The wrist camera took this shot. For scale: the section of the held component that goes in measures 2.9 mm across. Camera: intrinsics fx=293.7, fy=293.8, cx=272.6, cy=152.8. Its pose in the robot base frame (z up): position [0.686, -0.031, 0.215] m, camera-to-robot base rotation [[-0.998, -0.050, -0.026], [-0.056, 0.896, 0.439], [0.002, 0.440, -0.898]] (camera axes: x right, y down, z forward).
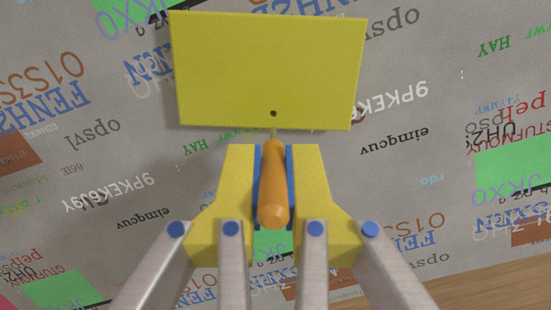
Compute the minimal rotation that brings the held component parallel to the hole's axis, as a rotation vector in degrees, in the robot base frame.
[1, 0, 0]
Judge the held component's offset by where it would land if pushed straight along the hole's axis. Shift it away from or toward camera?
Toward
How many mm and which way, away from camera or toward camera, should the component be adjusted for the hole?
2.4 mm toward the camera.
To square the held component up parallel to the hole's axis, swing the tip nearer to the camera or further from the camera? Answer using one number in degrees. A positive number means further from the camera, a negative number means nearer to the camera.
1
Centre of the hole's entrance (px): [273, 114]
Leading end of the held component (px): [273, 126]
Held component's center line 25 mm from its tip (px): [273, 150]
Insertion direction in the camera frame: [0.00, -0.44, 0.90]
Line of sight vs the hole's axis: 19°
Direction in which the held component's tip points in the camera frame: [0.00, -0.46, 0.89]
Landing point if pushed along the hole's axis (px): [273, 118]
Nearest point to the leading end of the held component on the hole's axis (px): [273, 121]
